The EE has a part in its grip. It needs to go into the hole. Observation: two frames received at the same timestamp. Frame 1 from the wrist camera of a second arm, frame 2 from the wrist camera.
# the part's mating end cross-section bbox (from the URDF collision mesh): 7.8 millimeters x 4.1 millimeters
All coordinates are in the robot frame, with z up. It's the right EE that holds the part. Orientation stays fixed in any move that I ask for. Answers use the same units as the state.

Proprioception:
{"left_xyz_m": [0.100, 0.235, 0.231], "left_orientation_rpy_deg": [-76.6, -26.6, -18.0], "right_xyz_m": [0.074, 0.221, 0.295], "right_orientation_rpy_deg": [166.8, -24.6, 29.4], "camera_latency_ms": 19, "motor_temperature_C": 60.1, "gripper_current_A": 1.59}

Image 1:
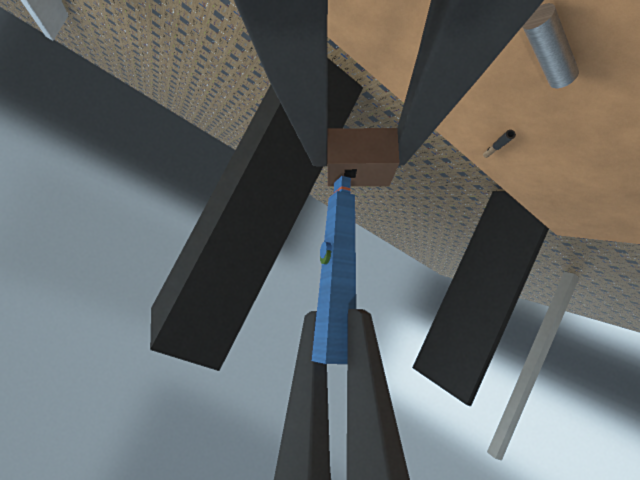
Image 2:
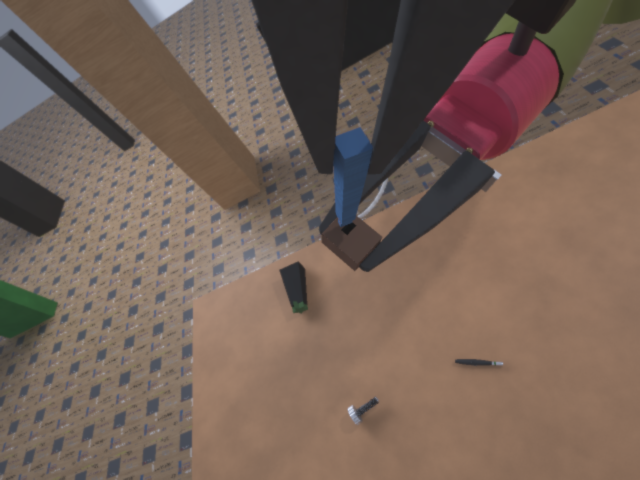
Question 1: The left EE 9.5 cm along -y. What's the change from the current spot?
[0.000, -0.095, 0.000]
